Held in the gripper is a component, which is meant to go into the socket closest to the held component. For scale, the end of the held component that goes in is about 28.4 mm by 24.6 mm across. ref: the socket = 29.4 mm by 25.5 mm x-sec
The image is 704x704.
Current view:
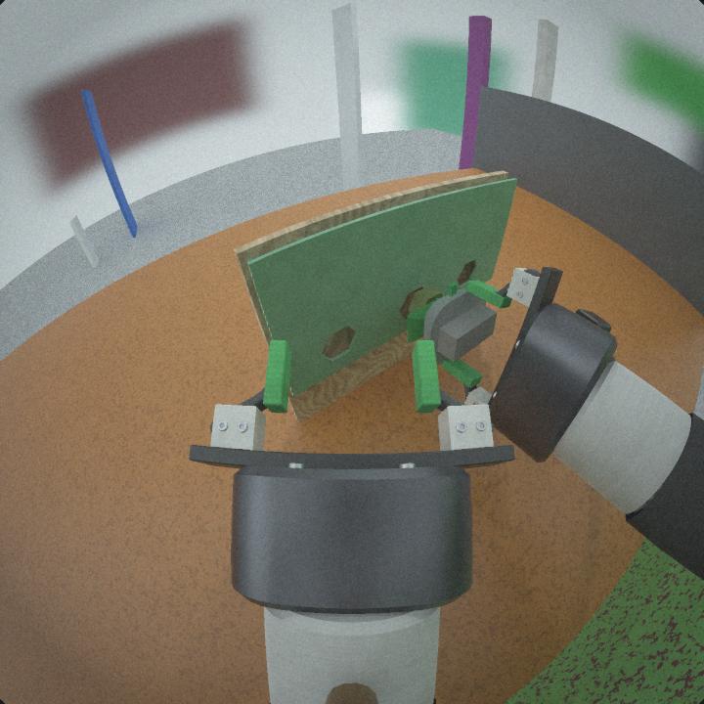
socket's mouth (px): (413, 303)
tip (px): (421, 303)
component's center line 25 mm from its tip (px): (445, 317)
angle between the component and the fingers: 0°
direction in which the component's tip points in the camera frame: [-0.55, -0.50, 0.67]
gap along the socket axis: 4.4 mm
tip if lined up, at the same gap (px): (417, 306)
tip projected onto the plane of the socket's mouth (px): (416, 300)
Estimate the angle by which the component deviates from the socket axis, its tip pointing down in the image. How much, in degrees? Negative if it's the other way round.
+6
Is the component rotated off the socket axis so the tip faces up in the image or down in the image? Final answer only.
down
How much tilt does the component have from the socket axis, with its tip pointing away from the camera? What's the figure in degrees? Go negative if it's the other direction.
+8
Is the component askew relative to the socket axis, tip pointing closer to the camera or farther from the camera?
farther
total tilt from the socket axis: 10°
